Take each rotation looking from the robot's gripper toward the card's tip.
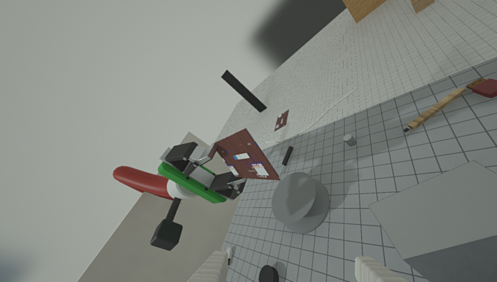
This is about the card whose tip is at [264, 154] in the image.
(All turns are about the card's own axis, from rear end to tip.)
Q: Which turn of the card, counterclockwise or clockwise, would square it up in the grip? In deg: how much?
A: Clockwise, 19 deg
